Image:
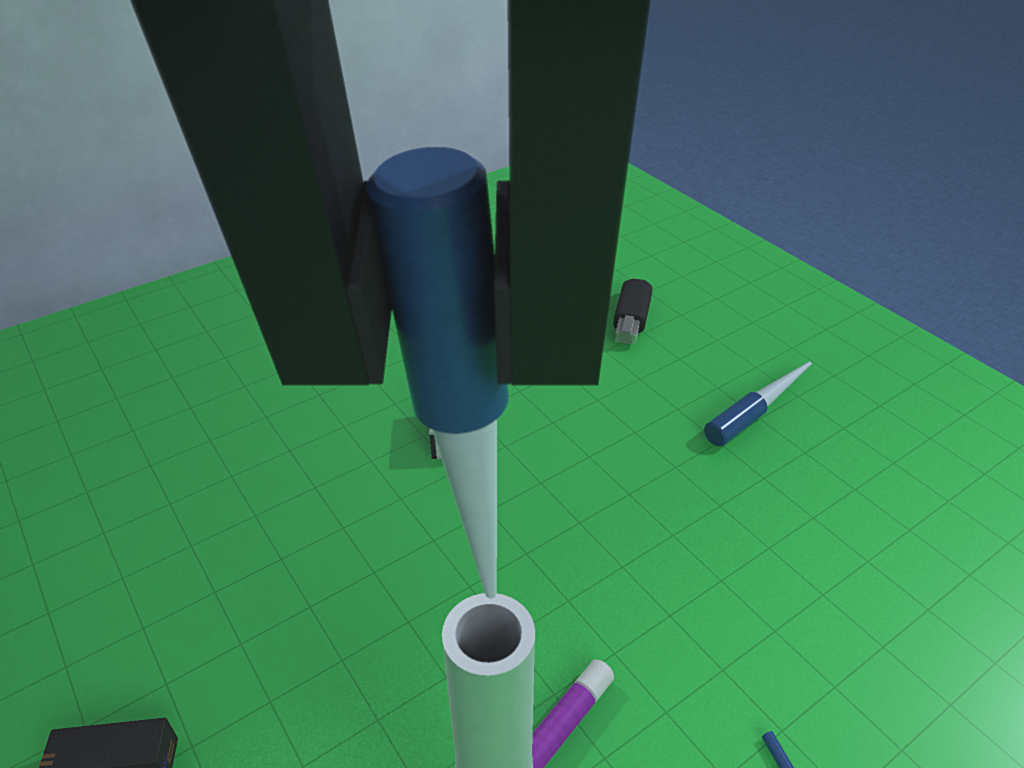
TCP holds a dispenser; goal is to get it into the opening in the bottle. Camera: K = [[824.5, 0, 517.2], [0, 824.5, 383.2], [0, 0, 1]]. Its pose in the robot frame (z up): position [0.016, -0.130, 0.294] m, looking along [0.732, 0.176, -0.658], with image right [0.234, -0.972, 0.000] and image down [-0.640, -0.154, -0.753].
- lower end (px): [491, 593]
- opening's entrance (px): [488, 632]
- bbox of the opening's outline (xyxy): [455, 604, 521, 662]
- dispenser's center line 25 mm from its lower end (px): [477, 505]
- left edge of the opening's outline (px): [455, 634]
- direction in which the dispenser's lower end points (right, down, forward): [0.07, 0.73, 0.68]
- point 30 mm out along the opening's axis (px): [484, 531]
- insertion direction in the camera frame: [0.00, 0.75, 0.66]
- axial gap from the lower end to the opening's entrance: 11.5 mm
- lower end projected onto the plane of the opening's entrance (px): [492, 629]

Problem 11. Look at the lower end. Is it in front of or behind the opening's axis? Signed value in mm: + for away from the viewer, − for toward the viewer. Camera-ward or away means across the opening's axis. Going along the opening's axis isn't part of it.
0.6

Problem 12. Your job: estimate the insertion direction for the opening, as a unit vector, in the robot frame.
[0.00, 0.00, -1.00]

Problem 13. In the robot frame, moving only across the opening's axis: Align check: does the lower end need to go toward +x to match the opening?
no

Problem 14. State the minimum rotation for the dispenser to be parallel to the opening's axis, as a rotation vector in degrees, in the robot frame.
[3, 2, 0]

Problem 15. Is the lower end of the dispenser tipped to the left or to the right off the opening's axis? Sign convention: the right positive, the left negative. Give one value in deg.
3.8

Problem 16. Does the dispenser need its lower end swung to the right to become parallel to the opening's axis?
no

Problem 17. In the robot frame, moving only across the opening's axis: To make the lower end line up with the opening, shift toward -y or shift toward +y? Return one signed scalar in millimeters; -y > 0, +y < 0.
-0.5

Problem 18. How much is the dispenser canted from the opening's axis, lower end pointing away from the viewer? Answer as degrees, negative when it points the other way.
1.3

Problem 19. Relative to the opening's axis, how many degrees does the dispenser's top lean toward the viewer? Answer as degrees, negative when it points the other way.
1.3

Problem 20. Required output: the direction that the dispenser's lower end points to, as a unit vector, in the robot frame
[0.04, -0.06, -1.00]
